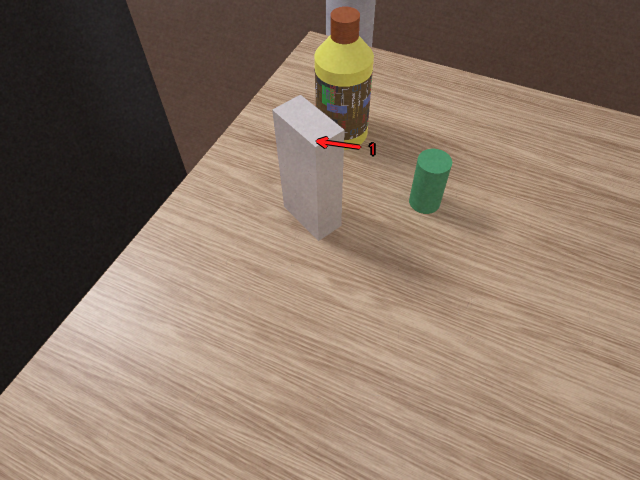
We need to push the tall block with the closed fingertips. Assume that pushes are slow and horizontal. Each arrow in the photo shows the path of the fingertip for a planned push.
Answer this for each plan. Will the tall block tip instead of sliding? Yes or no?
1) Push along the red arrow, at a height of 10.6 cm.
Yes
